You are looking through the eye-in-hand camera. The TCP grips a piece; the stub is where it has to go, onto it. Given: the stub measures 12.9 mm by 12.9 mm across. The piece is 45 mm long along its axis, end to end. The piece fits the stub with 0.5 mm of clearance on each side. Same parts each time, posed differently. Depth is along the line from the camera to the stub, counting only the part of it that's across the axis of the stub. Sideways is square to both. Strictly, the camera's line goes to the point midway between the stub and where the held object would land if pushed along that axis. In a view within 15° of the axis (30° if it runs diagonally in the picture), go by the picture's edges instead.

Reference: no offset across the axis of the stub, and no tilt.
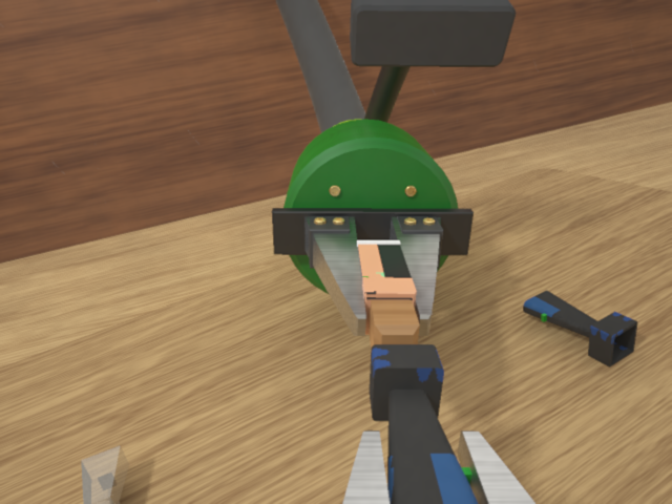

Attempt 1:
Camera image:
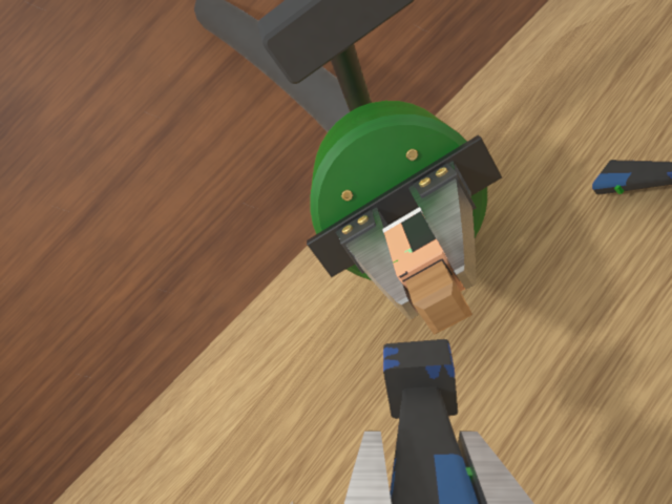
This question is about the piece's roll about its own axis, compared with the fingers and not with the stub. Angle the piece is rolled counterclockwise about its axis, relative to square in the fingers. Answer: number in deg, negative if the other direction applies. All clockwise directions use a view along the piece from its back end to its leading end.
+10.9
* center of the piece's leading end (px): [418, 365]
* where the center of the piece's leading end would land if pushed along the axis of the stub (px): [410, 336]

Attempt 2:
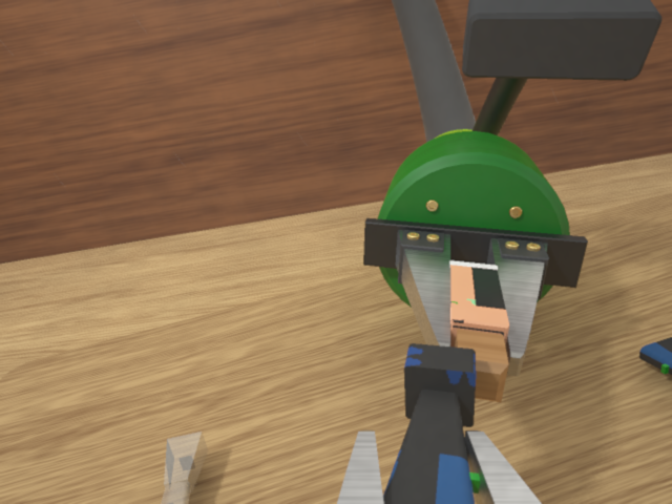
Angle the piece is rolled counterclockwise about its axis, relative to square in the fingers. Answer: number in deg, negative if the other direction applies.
+5.5
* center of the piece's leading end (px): [441, 371]
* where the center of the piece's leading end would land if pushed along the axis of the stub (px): [441, 369]

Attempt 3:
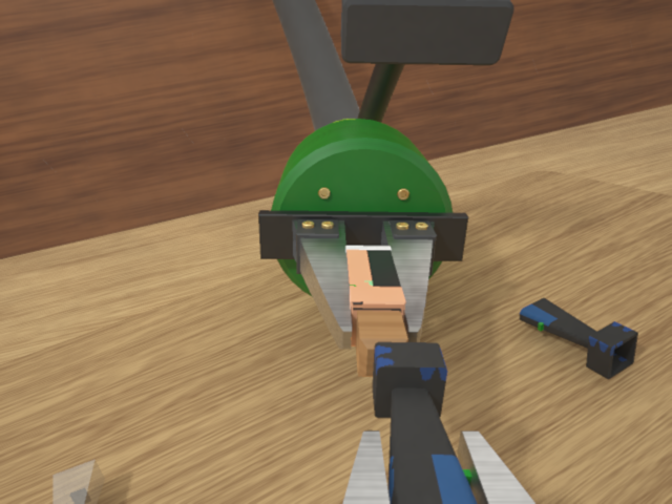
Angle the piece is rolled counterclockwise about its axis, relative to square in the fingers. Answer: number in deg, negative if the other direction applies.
0.0
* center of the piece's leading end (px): [404, 367]
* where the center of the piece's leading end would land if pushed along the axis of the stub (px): [404, 363]
